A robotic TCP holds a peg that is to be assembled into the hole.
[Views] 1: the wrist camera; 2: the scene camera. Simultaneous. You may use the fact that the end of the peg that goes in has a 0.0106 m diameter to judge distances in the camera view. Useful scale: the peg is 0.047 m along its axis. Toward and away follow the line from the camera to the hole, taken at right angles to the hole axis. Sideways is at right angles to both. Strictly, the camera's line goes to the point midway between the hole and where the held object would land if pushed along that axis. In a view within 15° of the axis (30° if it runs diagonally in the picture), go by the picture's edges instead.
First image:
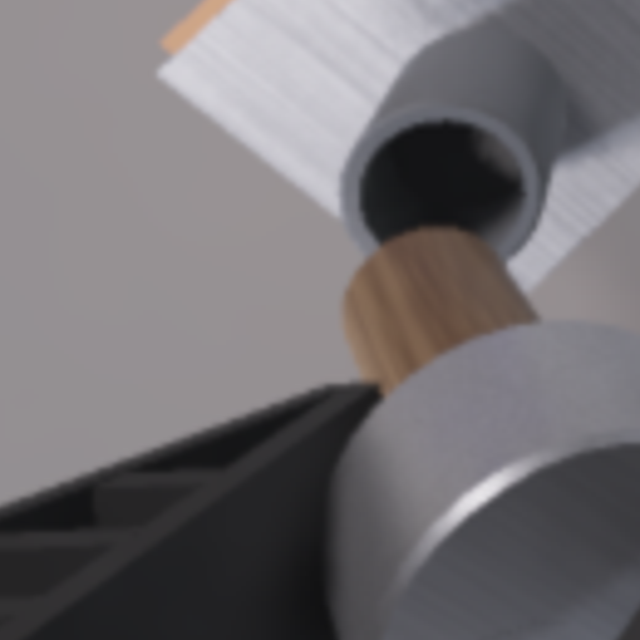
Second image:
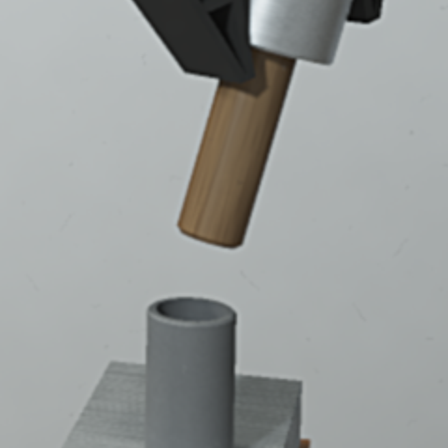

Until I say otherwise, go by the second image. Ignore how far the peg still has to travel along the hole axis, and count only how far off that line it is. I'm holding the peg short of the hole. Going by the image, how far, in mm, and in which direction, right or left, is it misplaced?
2.4 mm, right
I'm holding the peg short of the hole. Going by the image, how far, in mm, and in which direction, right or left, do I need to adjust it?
2.4 mm, left
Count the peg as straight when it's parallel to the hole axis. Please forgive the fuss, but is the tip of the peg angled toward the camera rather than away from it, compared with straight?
Yes
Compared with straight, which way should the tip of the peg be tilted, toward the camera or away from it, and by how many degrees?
Away from the camera, 8°
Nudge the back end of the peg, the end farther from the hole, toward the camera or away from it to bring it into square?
Toward the camera
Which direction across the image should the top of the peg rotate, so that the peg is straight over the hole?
Left
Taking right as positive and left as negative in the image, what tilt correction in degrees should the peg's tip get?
15°
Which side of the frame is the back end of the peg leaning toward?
Right
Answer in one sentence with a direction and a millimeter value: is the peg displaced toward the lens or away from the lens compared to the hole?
It is displaced 2.6 mm toward the lens.
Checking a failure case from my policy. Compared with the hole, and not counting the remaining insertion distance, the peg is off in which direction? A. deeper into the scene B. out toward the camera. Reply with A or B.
B
